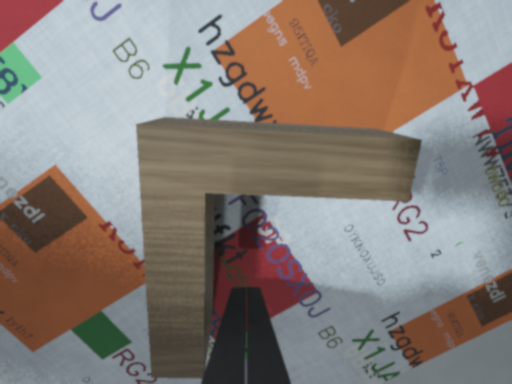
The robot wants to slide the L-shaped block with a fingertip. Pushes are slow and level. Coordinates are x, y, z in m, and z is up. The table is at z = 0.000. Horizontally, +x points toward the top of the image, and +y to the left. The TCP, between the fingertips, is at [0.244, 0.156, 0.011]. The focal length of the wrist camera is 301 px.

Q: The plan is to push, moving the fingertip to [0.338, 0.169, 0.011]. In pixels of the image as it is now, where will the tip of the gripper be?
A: [202, 49]

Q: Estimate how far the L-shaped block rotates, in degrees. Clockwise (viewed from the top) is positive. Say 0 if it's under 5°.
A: 0
